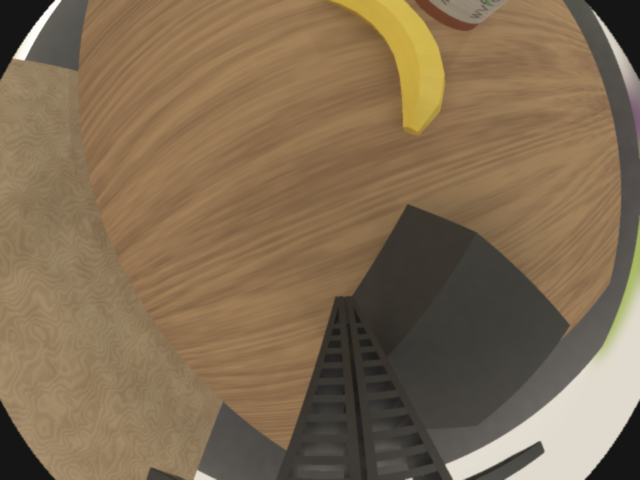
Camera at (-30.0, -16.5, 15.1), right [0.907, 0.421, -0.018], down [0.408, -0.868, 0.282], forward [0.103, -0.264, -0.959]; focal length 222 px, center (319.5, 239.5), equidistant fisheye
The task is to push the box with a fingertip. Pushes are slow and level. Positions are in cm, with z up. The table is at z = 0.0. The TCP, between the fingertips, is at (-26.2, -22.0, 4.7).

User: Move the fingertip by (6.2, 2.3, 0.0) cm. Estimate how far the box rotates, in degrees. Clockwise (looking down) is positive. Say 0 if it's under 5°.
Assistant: 13
